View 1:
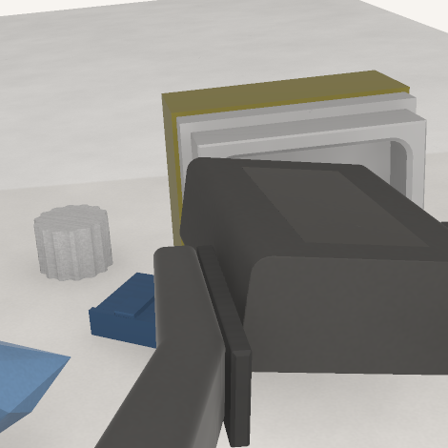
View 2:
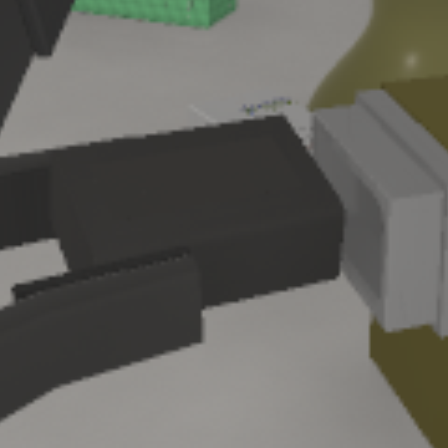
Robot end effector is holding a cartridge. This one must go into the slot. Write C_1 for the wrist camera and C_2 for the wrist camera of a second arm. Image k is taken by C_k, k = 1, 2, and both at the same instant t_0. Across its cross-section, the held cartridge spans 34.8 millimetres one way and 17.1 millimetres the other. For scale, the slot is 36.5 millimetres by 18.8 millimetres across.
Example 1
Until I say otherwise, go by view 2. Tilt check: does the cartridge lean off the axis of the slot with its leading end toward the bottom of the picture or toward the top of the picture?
up

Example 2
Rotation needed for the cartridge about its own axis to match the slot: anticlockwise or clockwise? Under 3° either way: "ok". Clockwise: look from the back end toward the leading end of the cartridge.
anticlockwise

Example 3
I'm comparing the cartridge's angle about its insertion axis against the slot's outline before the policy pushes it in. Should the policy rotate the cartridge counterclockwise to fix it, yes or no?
Yes.

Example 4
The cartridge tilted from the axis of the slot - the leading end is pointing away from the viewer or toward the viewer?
away

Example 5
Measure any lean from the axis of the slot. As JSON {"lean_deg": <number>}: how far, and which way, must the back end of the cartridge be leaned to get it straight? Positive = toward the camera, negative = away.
{"lean_deg": -2}

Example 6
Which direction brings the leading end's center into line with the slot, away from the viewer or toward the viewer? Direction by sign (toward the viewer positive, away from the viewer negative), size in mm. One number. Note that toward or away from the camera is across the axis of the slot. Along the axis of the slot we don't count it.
7.2

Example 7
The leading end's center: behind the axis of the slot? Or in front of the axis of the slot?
behind

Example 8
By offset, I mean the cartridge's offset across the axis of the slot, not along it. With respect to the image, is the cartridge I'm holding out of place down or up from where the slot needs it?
up

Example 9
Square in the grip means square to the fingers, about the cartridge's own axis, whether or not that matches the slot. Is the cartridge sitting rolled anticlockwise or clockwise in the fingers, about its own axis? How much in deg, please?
8° clockwise
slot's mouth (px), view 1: [313, 197]
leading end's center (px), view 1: [274, 204]
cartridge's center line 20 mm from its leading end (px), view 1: [310, 247]
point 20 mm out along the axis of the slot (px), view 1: [348, 236]
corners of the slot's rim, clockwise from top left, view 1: [217, 161], [409, 140], [406, 231], [222, 252]
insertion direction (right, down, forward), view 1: [-0.03, -0.32, 0.95]
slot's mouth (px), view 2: [346, 214]
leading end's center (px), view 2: [308, 193]
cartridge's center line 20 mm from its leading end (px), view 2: [205, 213]
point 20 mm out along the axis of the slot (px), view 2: [241, 231]
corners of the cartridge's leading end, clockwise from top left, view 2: [280, 109], [346, 208], [338, 284], [275, 180]
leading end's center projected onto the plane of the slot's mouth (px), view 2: [331, 190]
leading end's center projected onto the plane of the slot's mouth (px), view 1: [268, 196]
